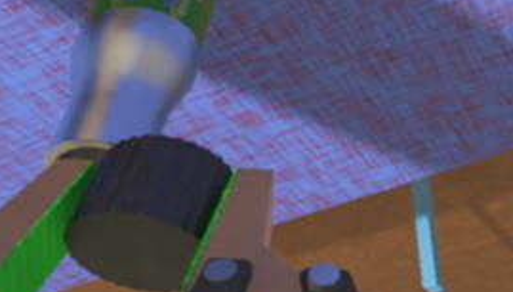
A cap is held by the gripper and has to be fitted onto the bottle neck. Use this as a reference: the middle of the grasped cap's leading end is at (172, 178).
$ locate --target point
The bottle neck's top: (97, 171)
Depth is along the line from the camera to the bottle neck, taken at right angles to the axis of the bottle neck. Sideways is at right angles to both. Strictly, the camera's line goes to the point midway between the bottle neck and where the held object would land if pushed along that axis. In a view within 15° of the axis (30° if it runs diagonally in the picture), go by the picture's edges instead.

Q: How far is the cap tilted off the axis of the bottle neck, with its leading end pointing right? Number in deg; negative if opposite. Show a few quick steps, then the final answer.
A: Leading end at (172, 178)
10 mm back along its center line: (153, 223)
If it were straight, that would be at (160, 225)
The difference has a component of 7.7 px left
At about 5.52 px/mm, that's 7.7 / 5.52 = 1.4 mm
Its back end leans asin(1.4 / 10) = 8° that way, so its leading end points right
So: 8
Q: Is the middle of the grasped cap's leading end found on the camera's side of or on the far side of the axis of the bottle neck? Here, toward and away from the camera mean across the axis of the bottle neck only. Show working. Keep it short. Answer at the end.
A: Leading end at (172, 178), bottle neck at (97, 171)
Gap along the axis ≈ 4.6 mm
Pushed straight on, it lands at (177, 158)
Its miss has a component of 26.4 px towards the camera
Scale that way ≈ 2.77 px/mm
Offset = 26.4 / 2.77 = 9.5 mm
So: Camera's side
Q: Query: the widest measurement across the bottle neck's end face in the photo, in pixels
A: 104
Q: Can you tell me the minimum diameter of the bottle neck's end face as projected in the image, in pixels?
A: 54
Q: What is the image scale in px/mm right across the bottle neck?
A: 5.1
